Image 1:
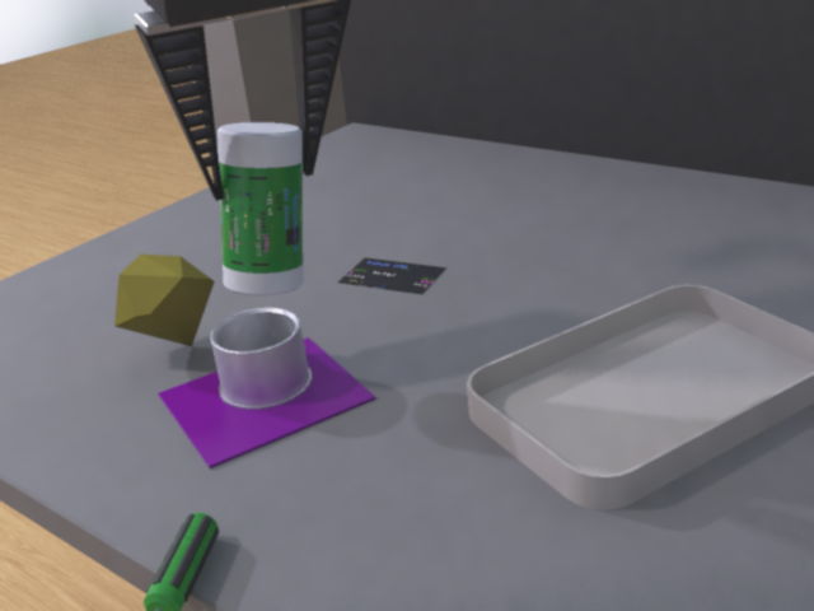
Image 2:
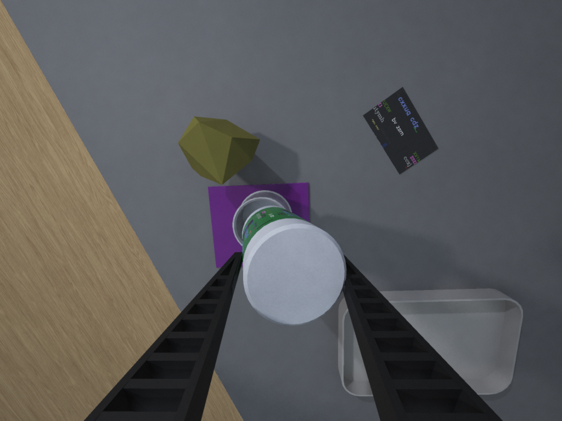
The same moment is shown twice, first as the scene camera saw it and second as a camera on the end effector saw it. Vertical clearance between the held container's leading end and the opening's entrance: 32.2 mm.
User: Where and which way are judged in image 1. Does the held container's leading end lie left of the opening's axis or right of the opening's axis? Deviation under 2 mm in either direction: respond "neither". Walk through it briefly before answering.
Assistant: Leading end at (263, 284), opening at (255, 329)
Gap along the axis ≈ 32.2 mm
Pushed straight in, it lands at (270, 323)
Its miss has a component of 16.2 px right
Scale that way ≈ 1.38 px/mm
Offset = 16.2 / 1.38 = 11.7 mm
=> Right

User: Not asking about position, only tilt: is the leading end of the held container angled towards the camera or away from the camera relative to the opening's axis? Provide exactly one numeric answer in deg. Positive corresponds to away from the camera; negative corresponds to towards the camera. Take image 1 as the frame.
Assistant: -8

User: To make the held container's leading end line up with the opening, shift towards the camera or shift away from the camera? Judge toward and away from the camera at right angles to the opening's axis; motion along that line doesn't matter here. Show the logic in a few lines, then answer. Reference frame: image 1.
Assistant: Image 1: leading end at (263, 284), opening at (255, 329)
Image 2: leading end at (271, 234), opening at (261, 226)
Let g be the gap along the axis, d the offset away from image 1's camera, and s the offset to the right in image 1
s ≈ 11.7 mm
In image 1 it looks 30.3 mm out along the axis: 0.88 g + 0.47 d = 30.3
In image 2 it looks 4.1 mm out along the axis: 0.28 g - 0.96 d - 0.08 s = 4.1
Solving: g = 32.2 mm, d = 4.2 mm
=> Towards
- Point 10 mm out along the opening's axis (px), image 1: (253, 317)
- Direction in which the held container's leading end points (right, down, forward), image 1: [-0.03, 0.95, 0.32]
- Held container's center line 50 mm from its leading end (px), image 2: (279, 247)
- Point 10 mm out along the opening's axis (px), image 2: (261, 228)
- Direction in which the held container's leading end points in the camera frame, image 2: [-0.16, -0.11, 0.98]
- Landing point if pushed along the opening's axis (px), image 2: (273, 225)

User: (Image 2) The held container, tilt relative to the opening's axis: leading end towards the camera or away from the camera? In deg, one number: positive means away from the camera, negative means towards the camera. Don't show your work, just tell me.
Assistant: 8

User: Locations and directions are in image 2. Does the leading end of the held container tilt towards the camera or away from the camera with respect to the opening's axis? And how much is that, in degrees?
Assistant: Away, 8 degrees
